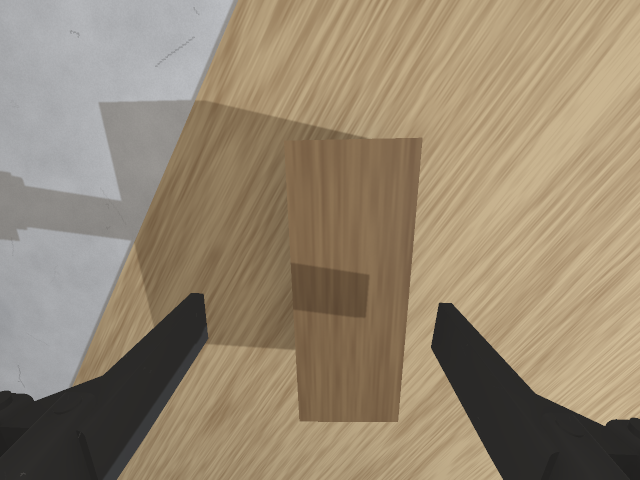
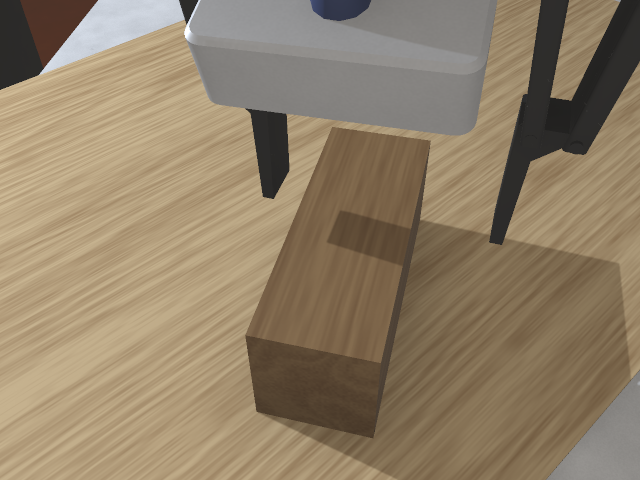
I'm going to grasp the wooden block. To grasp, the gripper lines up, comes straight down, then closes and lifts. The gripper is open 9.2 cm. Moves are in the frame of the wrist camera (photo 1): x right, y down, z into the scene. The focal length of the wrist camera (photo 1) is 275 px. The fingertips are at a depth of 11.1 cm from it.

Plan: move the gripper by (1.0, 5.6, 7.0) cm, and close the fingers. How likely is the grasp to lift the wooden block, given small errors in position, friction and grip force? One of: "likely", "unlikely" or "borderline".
likely

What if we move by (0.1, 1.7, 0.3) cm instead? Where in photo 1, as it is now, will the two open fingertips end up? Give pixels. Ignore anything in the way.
(210, 355) and (433, 364)

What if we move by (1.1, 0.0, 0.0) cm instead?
(232, 316) and (461, 326)

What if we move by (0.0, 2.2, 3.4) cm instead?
(232, 340) and (407, 348)
